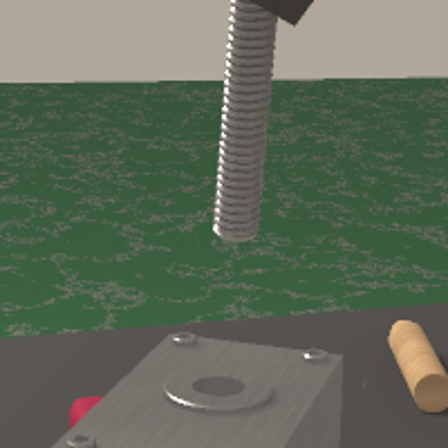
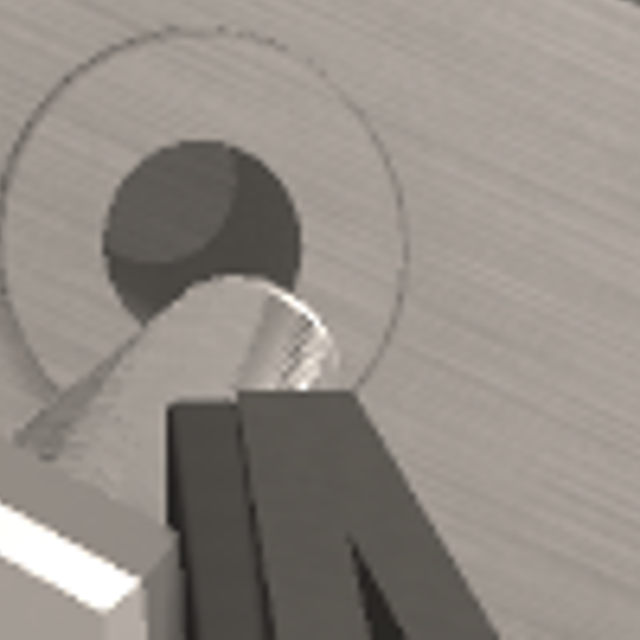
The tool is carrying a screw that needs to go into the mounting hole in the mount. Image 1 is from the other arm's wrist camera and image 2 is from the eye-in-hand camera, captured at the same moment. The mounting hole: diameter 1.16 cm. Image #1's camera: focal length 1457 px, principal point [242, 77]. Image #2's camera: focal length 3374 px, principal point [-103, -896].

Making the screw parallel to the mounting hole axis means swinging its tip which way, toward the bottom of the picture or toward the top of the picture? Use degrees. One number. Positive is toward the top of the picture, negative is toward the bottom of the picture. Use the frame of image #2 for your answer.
-1
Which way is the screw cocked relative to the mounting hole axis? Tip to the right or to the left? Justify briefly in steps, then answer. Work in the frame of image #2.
Tip at [244, 382]
50 mm back along its center line: [14, 629]
If it were straight, that would be at [388, 614]
The difference has a component of 370.5 px to the left
At about 29.82 px/mm, that's 370.5 / 29.82 = 12.4 mm
Its back end leans asin(12.4 / 50) = 14° that way, so its tip points to the right
Answer: Right
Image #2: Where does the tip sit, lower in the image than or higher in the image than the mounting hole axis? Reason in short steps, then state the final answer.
Tip at [244, 382], mounting hole at [202, 243]
Gap along the axis ≈ 35.0 mm
Pushed straight in, it lands at [185, 289]
Its miss has a component of 45.8 px toward the bottom of the picture
Scale that way ≈ 18.11 px/mm
Offset = 45.8 / 18.11 = 2.5 mm
Answer: Lower
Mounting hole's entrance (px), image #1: [218, 386]
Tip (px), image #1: [235, 231]
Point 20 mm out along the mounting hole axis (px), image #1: [221, 297]
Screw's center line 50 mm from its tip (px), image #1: [254, 12]
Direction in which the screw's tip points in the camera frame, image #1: [-0.08, 0.92, 0.40]
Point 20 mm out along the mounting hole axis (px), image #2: [235, 287]
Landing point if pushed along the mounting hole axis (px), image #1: [230, 387]
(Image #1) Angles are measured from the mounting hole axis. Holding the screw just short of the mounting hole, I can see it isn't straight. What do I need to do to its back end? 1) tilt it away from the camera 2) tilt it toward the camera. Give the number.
1
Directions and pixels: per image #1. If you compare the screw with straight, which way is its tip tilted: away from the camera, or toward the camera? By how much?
Away from the camera, 14 degrees
